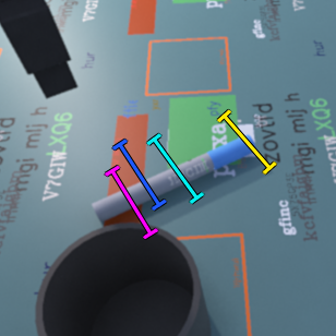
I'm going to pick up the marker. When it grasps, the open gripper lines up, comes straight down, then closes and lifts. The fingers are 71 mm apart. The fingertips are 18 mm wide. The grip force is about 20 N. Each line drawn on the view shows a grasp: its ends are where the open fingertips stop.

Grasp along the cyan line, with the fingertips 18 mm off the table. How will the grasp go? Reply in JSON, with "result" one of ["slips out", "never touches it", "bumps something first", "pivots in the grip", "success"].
{"result": "never touches it"}
